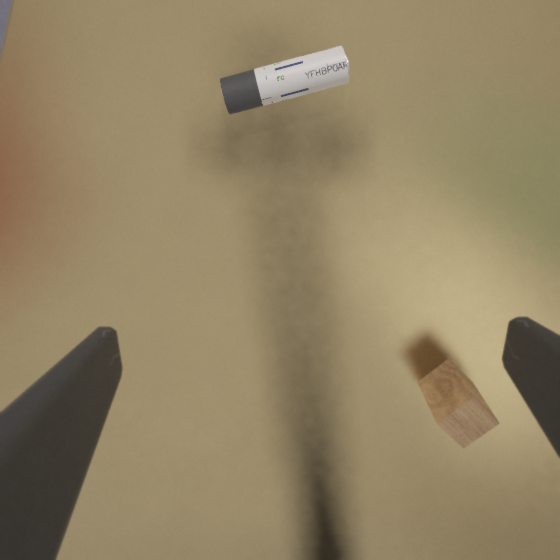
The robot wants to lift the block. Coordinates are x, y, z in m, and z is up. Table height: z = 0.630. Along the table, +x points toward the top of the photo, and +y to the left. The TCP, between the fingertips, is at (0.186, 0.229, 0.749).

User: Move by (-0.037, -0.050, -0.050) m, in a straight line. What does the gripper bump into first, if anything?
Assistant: Nothing
